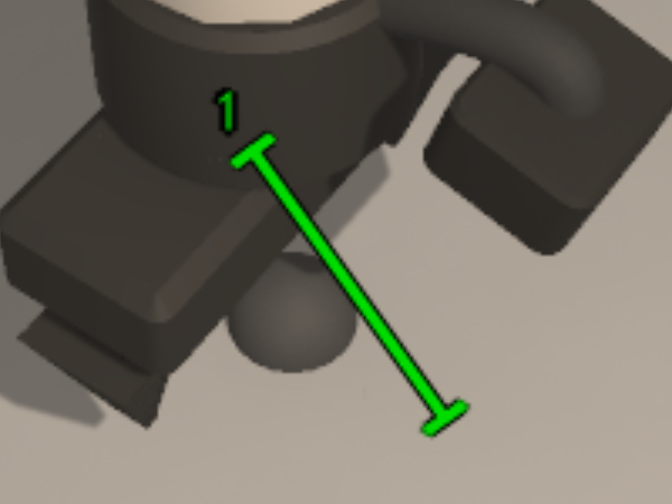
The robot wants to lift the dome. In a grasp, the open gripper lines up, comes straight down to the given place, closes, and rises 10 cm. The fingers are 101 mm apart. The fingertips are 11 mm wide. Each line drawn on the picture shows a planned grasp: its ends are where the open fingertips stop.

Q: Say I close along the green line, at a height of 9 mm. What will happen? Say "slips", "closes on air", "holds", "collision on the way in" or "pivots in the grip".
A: slips
